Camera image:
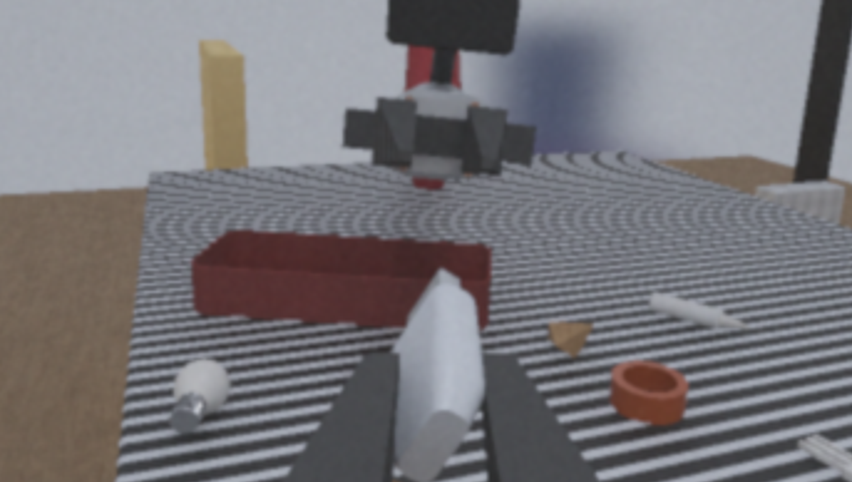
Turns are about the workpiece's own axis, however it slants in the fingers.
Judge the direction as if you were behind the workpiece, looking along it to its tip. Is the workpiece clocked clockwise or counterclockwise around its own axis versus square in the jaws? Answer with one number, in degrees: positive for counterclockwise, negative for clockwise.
-32
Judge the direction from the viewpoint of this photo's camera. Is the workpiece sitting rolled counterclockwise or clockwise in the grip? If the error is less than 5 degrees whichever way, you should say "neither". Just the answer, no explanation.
Clockwise
